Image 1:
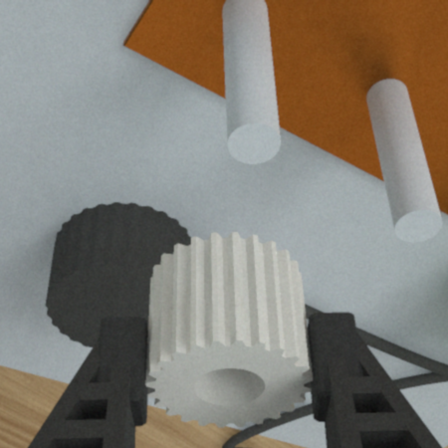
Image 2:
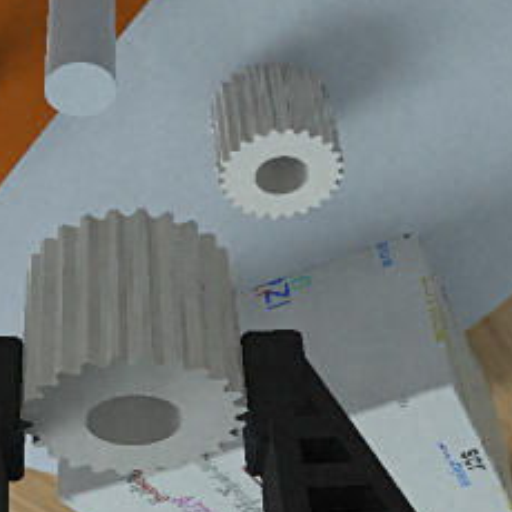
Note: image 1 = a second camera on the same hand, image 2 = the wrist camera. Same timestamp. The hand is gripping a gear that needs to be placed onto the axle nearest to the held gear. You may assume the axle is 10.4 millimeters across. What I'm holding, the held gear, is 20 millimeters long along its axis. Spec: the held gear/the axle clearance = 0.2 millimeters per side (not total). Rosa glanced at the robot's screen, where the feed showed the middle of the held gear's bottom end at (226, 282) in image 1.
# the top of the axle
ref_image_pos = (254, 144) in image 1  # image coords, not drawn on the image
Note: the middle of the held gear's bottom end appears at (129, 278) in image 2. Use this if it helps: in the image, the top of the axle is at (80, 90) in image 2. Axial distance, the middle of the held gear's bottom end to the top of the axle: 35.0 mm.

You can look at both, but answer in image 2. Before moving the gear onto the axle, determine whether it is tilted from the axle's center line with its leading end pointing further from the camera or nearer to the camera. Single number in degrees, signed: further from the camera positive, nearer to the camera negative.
0
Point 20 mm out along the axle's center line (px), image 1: (259, 218)
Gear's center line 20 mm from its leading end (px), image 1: (229, 385)
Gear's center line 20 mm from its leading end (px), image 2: (134, 418)
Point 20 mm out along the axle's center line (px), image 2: (79, 189)
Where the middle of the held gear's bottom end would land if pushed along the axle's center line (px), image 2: (123, 90)
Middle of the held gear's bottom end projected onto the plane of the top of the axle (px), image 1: (221, 143)
